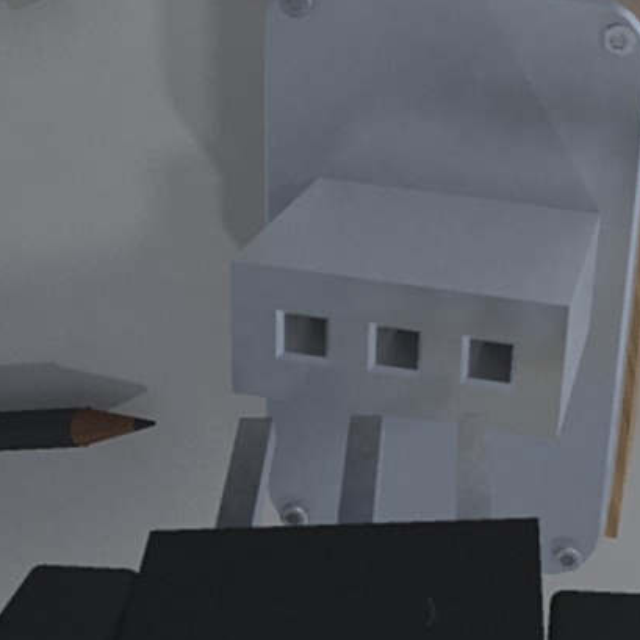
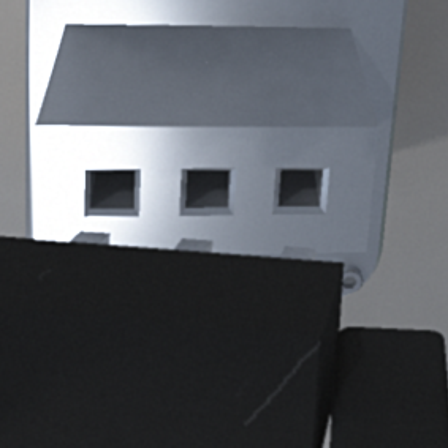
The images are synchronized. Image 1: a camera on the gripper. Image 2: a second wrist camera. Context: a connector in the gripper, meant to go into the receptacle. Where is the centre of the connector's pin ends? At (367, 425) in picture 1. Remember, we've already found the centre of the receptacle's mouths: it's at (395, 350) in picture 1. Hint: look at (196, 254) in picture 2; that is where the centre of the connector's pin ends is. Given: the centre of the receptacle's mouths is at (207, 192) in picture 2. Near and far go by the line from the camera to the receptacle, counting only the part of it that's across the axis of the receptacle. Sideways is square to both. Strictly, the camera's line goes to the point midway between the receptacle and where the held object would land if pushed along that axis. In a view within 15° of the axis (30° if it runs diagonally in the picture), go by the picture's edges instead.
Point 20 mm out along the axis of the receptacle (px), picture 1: (341, 439)
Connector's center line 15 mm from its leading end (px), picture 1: (355, 540)
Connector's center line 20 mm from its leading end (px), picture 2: (150, 321)
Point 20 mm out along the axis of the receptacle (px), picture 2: (207, 290)
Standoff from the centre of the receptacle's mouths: 15.0 mm
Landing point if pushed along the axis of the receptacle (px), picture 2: (197, 183)
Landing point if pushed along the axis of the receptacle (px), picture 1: (405, 361)
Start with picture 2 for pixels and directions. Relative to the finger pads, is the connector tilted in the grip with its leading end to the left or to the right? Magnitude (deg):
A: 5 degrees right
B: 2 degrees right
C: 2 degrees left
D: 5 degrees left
A
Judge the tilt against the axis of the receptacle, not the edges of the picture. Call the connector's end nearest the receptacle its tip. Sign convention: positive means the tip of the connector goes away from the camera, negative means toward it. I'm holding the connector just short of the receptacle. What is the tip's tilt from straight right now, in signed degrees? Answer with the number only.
17
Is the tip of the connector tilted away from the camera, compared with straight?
Yes
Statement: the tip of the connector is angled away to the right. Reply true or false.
true
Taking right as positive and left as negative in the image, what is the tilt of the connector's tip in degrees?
12°
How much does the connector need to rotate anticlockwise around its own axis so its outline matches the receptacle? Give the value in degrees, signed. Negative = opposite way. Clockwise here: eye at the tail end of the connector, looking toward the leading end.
-1
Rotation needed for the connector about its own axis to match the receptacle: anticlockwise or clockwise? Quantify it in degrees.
1 degree clockwise
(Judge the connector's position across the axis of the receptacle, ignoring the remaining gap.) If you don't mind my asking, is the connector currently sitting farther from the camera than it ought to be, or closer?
closer
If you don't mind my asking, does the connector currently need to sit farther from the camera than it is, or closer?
farther
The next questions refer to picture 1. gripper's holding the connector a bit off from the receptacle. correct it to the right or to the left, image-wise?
to the left
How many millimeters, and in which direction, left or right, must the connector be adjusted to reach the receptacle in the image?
1.7 mm, left
